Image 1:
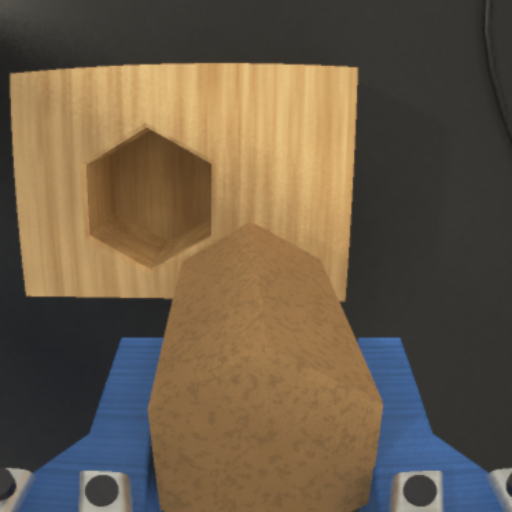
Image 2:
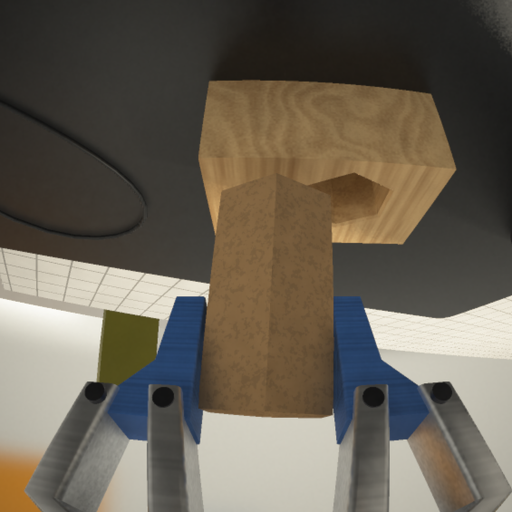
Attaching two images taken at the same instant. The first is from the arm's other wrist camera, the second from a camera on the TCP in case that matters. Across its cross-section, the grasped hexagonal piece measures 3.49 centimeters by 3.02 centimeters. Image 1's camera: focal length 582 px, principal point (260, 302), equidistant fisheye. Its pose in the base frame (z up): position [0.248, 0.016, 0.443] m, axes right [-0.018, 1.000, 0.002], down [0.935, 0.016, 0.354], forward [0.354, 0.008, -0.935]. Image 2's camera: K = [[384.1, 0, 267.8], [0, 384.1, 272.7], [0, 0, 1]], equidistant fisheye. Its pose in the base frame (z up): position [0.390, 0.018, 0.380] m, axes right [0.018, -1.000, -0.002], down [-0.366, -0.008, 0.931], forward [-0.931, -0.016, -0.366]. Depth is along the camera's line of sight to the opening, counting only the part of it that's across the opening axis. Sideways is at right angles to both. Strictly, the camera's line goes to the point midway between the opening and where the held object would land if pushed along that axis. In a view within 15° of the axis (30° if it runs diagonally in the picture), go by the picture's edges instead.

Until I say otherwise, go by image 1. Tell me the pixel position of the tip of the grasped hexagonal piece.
(251, 297)
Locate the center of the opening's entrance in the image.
(147, 200)
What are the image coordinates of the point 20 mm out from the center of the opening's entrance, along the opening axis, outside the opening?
(129, 218)
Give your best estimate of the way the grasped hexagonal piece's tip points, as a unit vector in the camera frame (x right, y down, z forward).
[-0.05, -0.39, 0.92]
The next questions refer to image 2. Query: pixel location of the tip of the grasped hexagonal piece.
(275, 209)
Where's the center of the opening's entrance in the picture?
(343, 203)
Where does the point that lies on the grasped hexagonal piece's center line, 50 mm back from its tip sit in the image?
(266, 382)
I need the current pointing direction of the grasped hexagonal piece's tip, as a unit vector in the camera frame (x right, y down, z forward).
[0.05, -0.92, 0.40]
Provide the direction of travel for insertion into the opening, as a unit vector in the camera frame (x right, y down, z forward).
[0.00, -0.93, 0.37]
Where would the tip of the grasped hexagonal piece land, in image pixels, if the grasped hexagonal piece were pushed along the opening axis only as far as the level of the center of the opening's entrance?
(275, 169)
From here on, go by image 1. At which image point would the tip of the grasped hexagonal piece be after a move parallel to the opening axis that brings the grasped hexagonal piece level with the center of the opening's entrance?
(252, 276)
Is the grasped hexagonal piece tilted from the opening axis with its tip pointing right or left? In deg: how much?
Left, 3°
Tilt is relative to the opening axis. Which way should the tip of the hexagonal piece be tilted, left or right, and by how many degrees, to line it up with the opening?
Right, 3 degrees
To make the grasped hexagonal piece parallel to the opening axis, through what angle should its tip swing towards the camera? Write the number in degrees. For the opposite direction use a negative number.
-1
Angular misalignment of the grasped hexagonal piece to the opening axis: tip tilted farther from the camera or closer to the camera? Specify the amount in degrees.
Closer, 1°
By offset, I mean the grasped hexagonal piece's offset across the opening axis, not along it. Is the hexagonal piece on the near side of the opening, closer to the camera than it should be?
No
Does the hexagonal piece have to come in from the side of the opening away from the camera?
Yes
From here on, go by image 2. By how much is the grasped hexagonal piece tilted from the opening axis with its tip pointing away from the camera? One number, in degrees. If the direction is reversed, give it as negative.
2
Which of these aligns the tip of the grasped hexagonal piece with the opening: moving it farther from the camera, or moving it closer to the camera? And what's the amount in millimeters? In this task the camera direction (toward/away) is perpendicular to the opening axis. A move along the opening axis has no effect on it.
Farther, 22.5 mm
